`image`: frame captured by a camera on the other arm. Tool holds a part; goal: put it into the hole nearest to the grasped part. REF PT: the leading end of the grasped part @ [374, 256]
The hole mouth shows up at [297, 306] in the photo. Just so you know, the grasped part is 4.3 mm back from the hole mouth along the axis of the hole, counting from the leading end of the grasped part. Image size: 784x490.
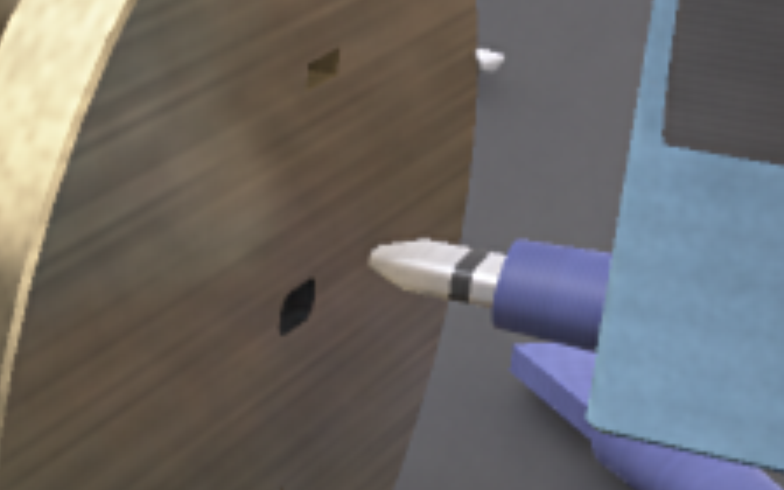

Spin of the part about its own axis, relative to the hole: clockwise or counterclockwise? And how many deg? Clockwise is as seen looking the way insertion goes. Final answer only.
counterclockwise, 1°

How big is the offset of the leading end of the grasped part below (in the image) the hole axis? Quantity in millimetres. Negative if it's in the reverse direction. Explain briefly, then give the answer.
Tip at [374, 256], hole at [297, 306]
Gap along the axis ≈ 4.3 mm
Pushed straight in, it lands at [316, 242]
Its miss has a component of 66.6 px up in the image
Scale that way ≈ 14.81 px/mm
Offset = 66.6 / 14.81 = 4.5 mm
Answer: -4.5

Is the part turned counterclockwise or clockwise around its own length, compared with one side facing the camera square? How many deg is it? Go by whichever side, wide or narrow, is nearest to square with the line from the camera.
counterclockwise, 22°

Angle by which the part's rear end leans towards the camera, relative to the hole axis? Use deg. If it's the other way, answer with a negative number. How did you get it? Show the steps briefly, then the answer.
Tip at [374, 256]
10 mm back along its center line: [521, 286]
If it were straight, that would be at [517, 290]
The difference has a component of 3.7 px away from the camera
At about 4.46 px/mm, that's 3.7 / 4.46 = 0.8 mm
Its rear end leans asin(0.8 / 10) = 5° that way, so its tip points towards the camera
Answer: -5

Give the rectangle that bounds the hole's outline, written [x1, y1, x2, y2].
[278, 277, 315, 336]

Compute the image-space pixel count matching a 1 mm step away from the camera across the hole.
5.4

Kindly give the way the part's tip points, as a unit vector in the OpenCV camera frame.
[-0.88, -0.23, 0.41]
